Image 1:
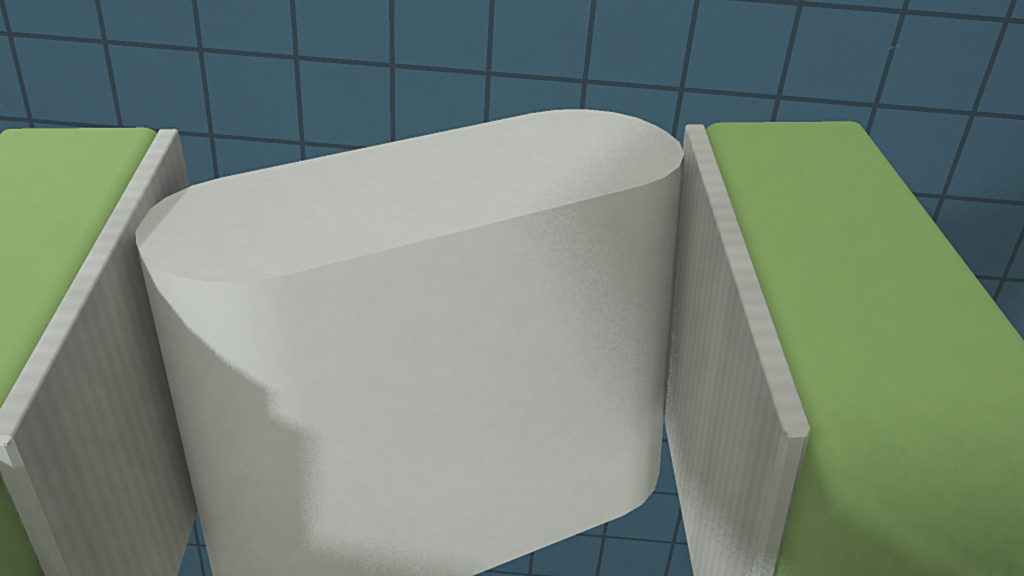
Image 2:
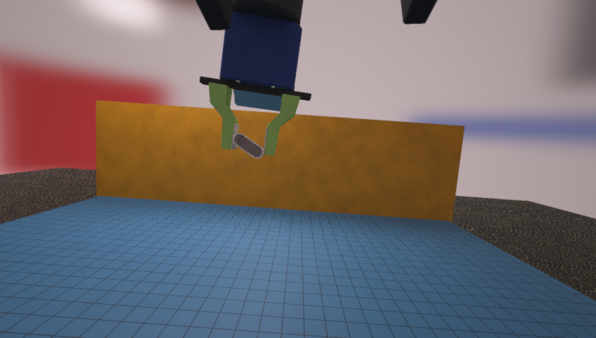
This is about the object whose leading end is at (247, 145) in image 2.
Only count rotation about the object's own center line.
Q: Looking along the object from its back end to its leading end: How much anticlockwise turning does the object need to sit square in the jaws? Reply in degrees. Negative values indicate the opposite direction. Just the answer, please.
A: -27
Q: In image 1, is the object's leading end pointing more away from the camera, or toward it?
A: away
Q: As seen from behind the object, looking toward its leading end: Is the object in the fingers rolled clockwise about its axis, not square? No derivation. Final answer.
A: no
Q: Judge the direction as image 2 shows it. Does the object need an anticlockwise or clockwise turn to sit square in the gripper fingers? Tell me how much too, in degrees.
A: 27° anticlockwise
